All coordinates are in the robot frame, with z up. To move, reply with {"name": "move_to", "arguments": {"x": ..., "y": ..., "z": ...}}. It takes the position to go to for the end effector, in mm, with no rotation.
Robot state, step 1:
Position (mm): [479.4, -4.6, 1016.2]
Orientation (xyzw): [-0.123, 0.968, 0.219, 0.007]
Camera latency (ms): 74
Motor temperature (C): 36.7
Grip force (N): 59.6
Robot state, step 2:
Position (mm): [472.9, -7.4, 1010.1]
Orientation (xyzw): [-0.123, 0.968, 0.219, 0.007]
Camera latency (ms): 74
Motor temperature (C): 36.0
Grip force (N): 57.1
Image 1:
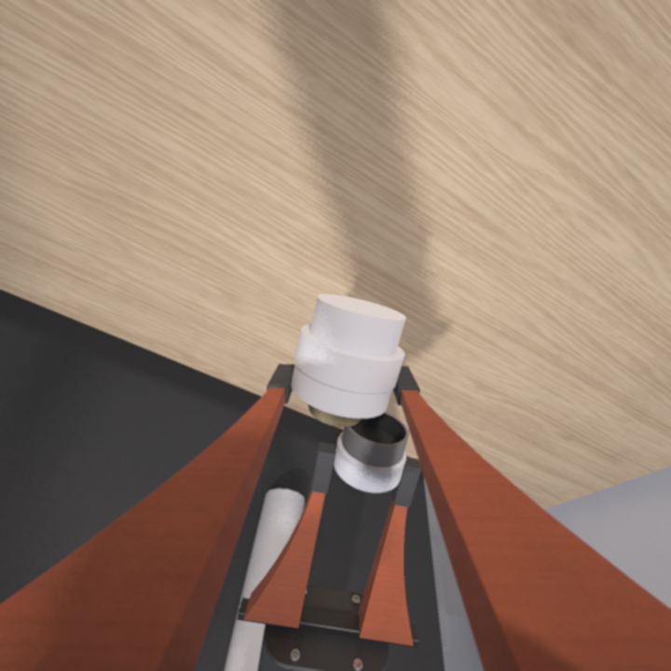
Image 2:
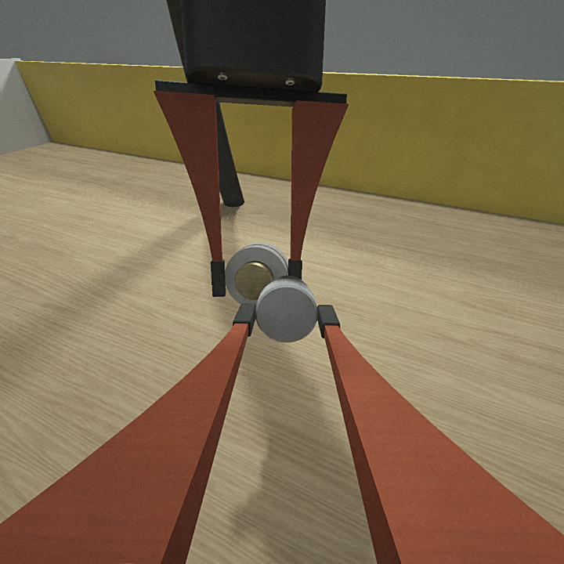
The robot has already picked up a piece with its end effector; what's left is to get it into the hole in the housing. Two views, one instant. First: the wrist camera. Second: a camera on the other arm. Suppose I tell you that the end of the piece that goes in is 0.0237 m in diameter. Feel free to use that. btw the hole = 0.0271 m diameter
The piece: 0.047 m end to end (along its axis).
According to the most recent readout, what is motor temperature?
36.0 C
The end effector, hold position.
{"name": "move_to", "arguments": {"x": 472.9, "y": -7.4, "z": 1010.1}}
